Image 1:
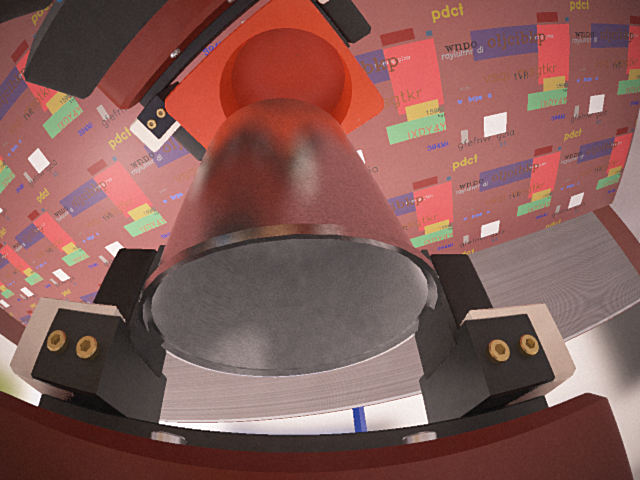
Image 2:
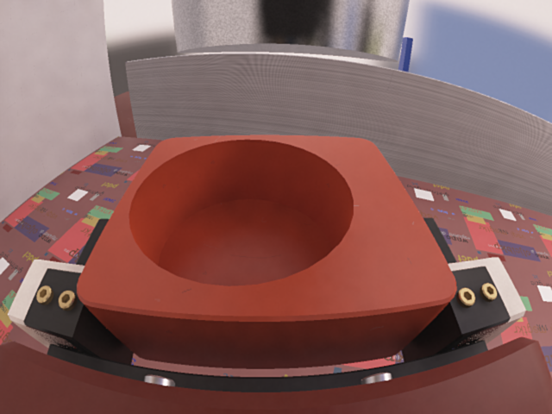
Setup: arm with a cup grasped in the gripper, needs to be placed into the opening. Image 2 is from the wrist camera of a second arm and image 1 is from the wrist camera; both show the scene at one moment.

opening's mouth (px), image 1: (285, 93)
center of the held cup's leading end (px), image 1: (279, 164)
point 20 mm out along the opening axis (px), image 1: (282, 107)
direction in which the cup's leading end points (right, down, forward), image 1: [-0.13, -0.75, 0.64]
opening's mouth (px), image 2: (239, 188)
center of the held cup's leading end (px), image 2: (288, 50)
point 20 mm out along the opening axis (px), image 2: (234, 112)
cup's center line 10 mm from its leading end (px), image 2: (289, 11)
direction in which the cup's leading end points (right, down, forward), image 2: [-0.03, 0.85, 0.52]
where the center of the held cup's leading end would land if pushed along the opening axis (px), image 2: (283, 161)
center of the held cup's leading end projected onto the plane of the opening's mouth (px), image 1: (283, 130)
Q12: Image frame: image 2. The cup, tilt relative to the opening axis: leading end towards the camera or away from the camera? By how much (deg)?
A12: 9° towards
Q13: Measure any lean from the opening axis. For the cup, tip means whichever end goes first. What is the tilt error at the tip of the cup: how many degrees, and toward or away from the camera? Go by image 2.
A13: 9° toward the camera
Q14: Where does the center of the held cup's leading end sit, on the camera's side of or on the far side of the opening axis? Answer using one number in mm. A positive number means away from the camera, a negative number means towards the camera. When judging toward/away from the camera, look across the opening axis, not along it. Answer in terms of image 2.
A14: 13.2
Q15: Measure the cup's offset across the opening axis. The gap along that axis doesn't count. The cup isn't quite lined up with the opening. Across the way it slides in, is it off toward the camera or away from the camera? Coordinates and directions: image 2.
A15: away
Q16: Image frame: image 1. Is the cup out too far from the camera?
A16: Yes
